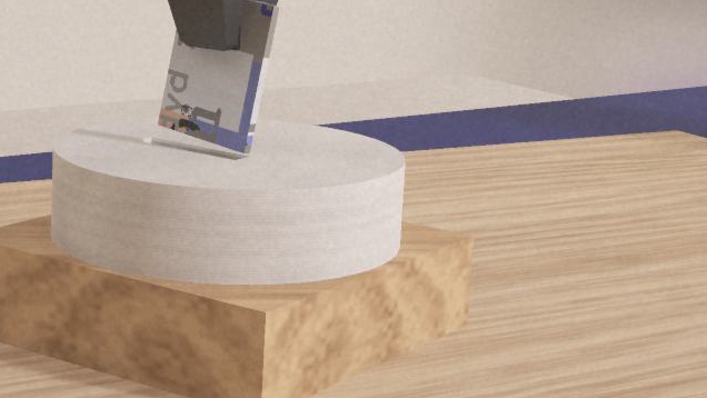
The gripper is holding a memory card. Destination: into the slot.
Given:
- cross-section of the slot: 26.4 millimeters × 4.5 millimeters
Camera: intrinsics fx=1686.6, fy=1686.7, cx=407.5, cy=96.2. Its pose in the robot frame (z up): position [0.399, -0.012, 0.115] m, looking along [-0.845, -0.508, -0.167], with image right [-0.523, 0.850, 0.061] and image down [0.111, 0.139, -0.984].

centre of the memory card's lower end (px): [203, 139]
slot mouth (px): [192, 148]
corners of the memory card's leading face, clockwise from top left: [157, 125], [163, 124], [249, 153], [243, 153]
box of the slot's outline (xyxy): [138, 137, 247, 159]
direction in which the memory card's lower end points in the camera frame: [-0.21, 0.97, 0.13]
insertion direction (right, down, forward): [-0.06, 0.98, 0.17]
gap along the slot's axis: 2 mm
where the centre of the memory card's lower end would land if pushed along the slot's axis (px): [202, 150]

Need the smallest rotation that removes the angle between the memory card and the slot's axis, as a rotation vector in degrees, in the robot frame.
[6, 6, 0]

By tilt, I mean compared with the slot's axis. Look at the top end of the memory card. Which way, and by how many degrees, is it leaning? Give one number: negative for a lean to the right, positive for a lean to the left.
-9°

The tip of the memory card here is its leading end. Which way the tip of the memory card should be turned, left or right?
It should be turned to the right.

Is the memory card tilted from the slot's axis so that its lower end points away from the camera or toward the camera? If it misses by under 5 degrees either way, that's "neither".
neither

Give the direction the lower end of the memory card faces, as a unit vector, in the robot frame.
[0.11, -0.11, -0.99]

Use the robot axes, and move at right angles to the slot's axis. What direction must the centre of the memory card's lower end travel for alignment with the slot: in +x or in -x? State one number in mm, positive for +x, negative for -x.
0

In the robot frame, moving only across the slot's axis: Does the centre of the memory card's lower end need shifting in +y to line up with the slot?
no
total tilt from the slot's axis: 9 degrees
